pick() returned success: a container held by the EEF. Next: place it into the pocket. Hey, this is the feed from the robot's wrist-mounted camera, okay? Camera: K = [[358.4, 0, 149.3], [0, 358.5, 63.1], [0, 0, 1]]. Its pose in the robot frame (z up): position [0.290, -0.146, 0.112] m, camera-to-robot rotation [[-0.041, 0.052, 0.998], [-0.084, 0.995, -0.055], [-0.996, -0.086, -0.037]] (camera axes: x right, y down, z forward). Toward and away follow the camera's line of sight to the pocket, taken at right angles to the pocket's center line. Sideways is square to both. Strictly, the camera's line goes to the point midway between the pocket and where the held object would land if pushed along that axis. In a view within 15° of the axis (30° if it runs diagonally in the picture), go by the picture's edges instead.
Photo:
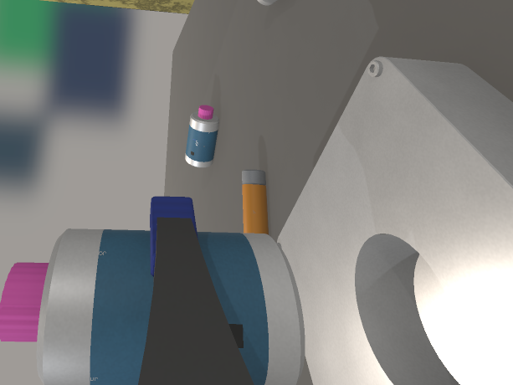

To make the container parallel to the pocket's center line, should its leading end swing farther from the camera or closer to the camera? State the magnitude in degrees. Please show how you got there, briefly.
If it were straight, the container would be seen about 69° from end-on
It's seen about 71° from end-on
Its tail end leans 71 - 69 = 2° farther from the camera, so its leading end points closer to the camera
So: 2° farther
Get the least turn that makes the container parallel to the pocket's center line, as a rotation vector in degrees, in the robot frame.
[3, -1, 0]
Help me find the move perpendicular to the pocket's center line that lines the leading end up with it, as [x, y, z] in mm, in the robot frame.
[2.4, 1.3, 0.0]
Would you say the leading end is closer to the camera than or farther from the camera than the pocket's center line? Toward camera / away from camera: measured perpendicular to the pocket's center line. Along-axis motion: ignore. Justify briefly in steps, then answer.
Leading end at (278, 304), pocket at (398, 312)
Gap along the axis ≈ 37.6 mm
Pushed straight in, it lands at (404, 312)
Its miss has a component of 6.1 px closer to the camera
Scale that way ≈ 2.26 px/mm
Offset = 6.1 / 2.26 = 2.7 mm
So: closer
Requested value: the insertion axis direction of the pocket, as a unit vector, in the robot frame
[0.00, 0.00, -1.00]
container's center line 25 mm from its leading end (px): (192, 303)
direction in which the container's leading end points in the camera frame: [1.00, 0.04, 0.03]
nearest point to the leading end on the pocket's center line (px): (275, 304)
